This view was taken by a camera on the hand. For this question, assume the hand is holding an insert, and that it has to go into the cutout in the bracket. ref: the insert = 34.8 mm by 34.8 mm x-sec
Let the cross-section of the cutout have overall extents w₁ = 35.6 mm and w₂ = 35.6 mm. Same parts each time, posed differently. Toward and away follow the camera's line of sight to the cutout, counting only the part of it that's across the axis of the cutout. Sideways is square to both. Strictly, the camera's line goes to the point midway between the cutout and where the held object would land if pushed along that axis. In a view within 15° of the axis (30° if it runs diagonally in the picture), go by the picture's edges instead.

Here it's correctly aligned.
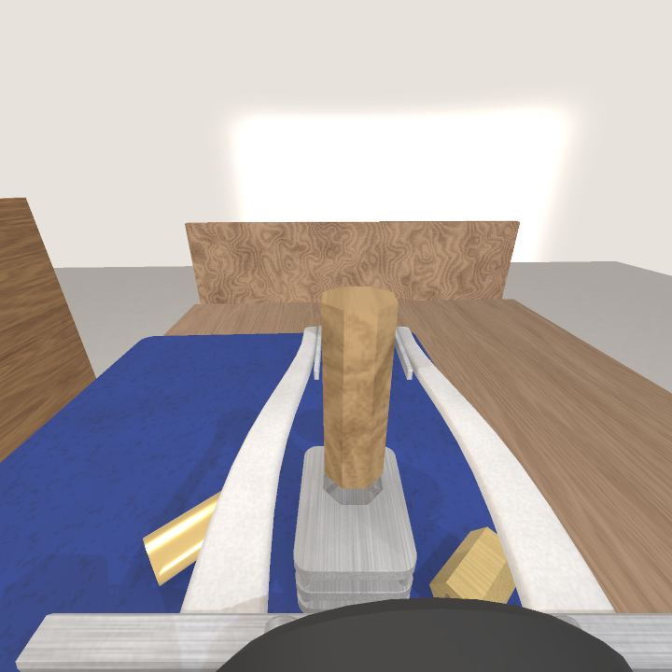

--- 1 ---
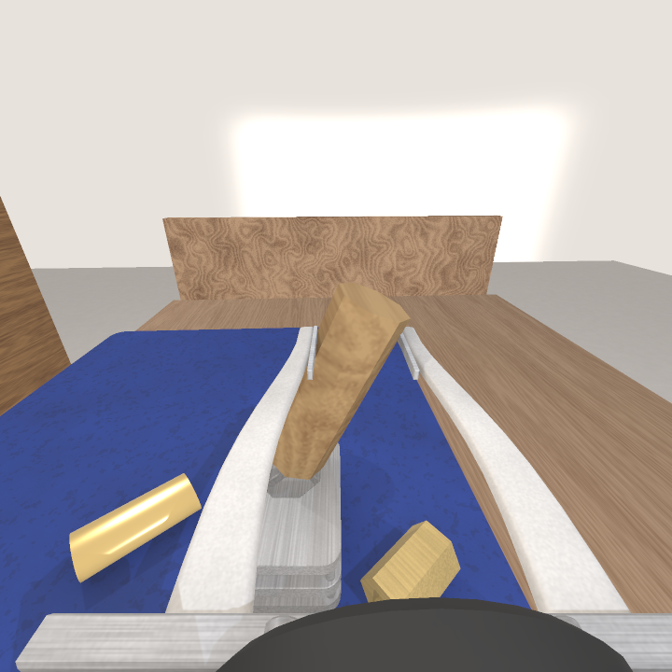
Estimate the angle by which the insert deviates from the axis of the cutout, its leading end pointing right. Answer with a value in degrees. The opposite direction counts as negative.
-22.7
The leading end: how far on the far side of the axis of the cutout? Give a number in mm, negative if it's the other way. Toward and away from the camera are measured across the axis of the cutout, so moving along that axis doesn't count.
4.6
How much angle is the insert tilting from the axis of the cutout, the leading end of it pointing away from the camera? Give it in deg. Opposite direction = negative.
6.0
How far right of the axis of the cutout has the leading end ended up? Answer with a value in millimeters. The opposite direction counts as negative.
4.2
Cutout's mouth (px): (290, 470)

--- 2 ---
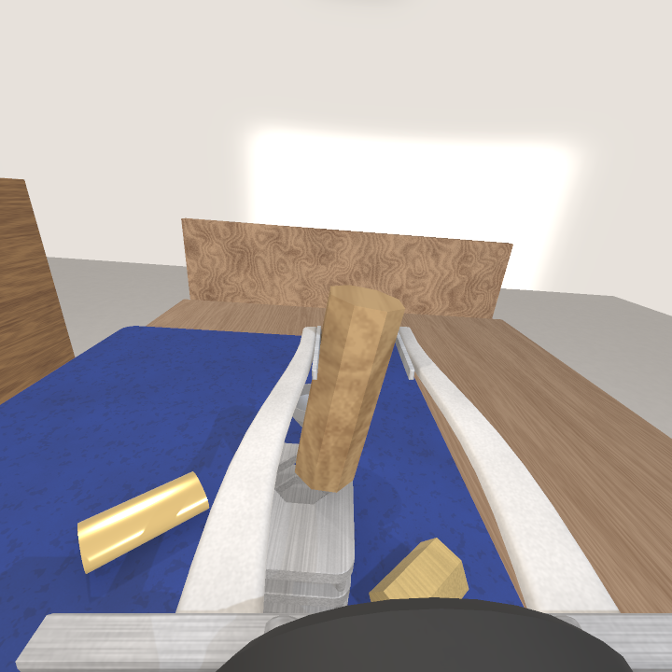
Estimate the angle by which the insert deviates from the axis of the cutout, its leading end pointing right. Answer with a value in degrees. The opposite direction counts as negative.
-7.2
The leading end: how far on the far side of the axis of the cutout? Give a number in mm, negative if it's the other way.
0.2
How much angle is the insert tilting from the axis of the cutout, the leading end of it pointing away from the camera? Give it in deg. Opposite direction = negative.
-0.2
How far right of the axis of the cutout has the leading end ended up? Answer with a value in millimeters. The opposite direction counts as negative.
12.3
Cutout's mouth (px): (303, 476)

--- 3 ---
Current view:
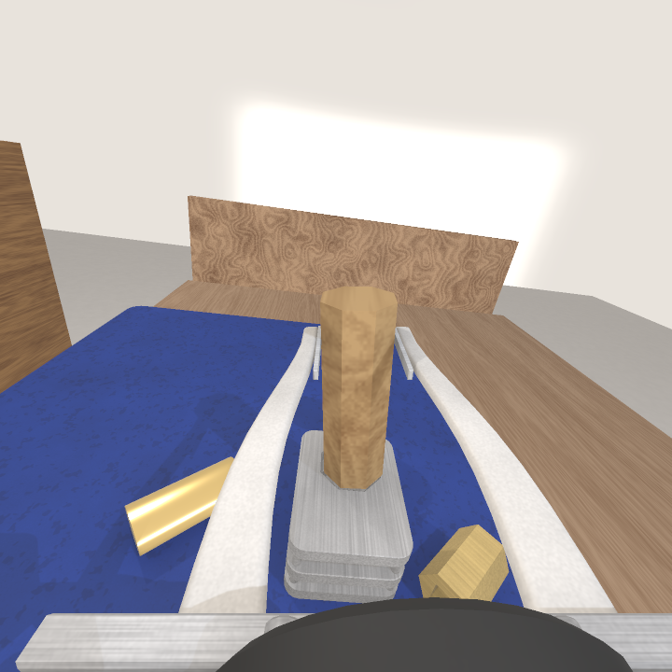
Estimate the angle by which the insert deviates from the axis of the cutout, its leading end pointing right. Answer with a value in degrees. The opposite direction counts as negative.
7.5
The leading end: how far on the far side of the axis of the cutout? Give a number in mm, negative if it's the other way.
-1.8
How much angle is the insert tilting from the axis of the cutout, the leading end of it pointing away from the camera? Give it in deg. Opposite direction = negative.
1.7
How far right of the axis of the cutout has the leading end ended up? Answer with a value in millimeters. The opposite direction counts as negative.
1.7
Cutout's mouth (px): (350, 464)

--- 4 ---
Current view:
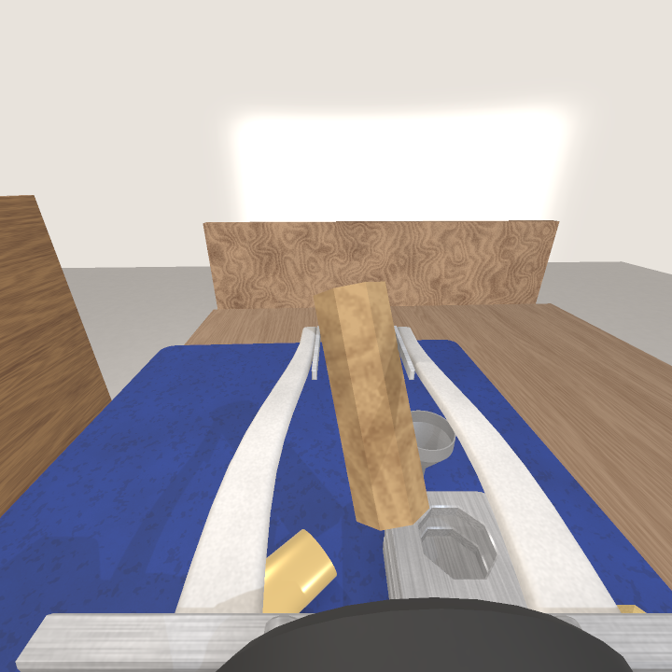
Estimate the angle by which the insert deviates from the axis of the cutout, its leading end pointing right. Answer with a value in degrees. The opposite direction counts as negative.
20.3
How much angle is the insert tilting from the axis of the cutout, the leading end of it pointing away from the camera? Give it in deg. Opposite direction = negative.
-20.4
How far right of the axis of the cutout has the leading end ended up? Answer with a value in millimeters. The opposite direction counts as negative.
-33.0
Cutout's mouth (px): (456, 538)

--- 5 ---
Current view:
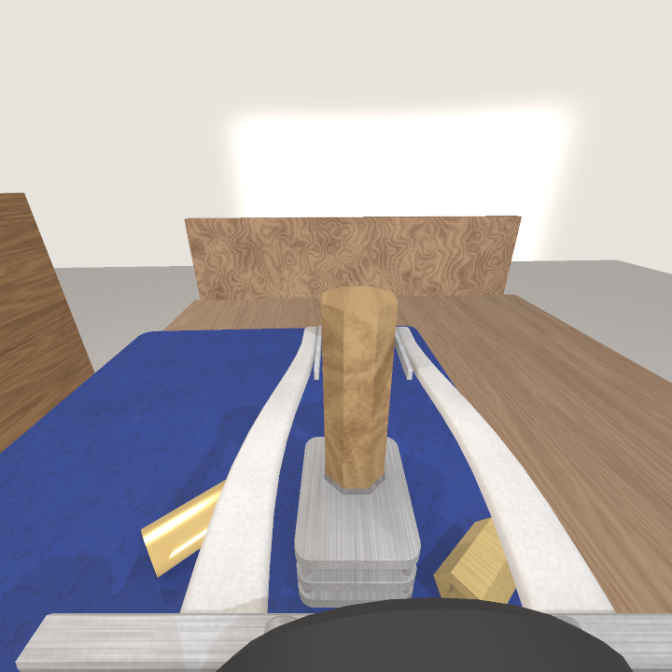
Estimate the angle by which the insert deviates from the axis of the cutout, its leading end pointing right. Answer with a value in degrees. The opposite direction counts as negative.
0.2
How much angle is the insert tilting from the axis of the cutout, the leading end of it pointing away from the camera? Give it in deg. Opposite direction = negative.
0.0
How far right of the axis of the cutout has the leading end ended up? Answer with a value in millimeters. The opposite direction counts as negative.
-0.4
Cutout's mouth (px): (354, 468)

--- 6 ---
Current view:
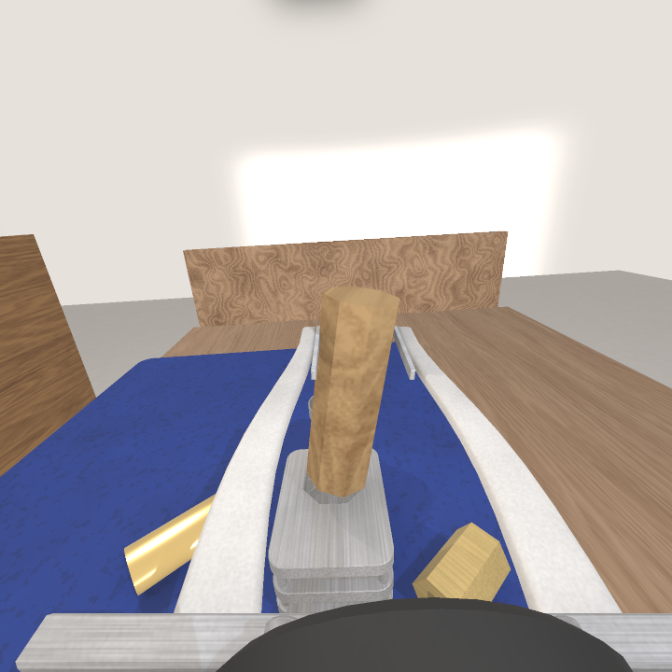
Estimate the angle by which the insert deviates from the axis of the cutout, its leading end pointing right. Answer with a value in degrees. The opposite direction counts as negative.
-9.2
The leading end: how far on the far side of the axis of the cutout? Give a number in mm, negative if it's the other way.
-6.1
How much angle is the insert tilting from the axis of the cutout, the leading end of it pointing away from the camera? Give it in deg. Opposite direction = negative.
0.7
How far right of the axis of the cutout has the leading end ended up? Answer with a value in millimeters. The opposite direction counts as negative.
2.9
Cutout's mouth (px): (333, 478)

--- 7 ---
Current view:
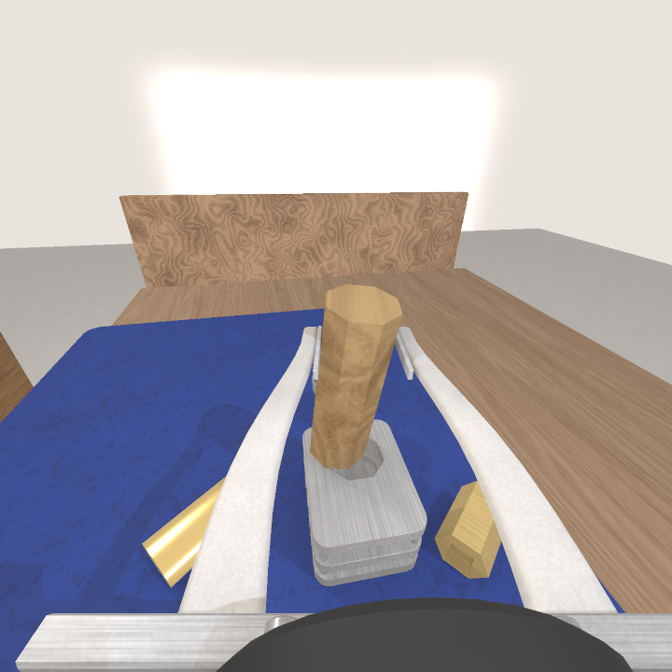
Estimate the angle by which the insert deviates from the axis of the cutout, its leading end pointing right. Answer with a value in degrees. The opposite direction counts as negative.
-6.0
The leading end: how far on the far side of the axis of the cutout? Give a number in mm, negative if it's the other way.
3.7
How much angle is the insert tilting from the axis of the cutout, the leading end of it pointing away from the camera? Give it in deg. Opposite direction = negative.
5.1
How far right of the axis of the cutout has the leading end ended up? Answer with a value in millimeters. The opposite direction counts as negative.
-11.7
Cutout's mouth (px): (354, 453)
